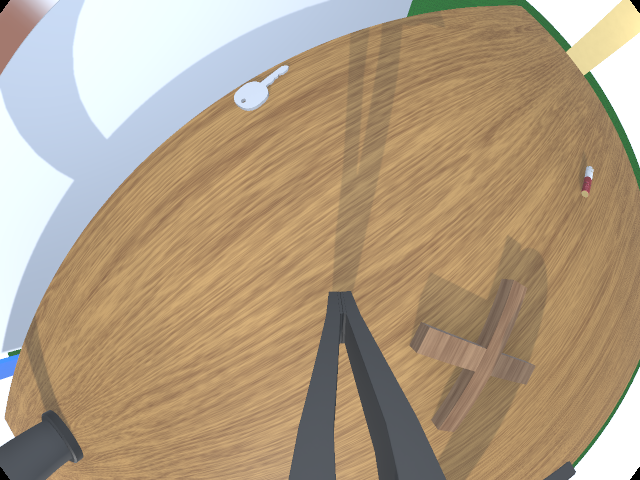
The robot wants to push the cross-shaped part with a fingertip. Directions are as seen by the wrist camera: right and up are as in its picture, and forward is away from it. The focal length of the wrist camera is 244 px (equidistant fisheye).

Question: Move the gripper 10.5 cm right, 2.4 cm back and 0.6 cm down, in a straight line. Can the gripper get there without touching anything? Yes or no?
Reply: Yes
